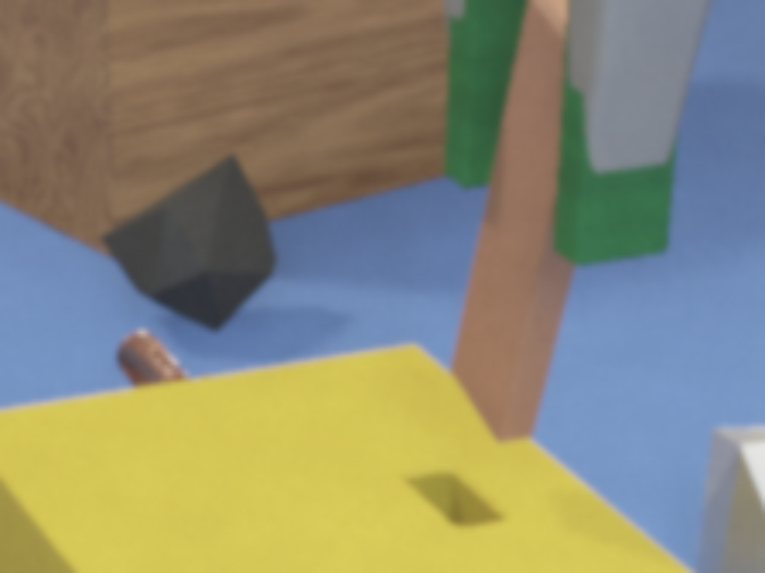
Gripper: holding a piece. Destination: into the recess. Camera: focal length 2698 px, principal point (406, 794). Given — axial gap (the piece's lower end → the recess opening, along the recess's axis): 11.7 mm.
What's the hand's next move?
Swing the piece's top 8.0° to the left and 15.8° away from the viewer, pivoting on its tip. Move the piece 4.1 mm to the left and 3.0 mm toward the viewer. Then slide it straight in.
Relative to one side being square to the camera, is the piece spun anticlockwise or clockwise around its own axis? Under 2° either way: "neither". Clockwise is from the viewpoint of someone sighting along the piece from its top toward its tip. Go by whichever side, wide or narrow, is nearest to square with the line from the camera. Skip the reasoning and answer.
Anticlockwise
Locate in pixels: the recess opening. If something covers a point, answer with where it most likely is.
(454, 495)
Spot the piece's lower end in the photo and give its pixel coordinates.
(489, 407)
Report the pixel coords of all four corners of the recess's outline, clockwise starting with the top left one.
(402, 474), (450, 465), (509, 517), (459, 526)
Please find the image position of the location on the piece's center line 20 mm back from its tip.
(517, 287)
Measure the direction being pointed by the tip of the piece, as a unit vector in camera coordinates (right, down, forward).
[-0.15, 0.66, 0.73]
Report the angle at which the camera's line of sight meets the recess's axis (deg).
64.5
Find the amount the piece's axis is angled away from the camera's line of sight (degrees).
51.1
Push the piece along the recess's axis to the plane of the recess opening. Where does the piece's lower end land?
(485, 487)
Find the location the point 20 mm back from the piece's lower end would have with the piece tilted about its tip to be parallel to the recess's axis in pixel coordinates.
(496, 264)
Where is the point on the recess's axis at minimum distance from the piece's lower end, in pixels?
(458, 415)
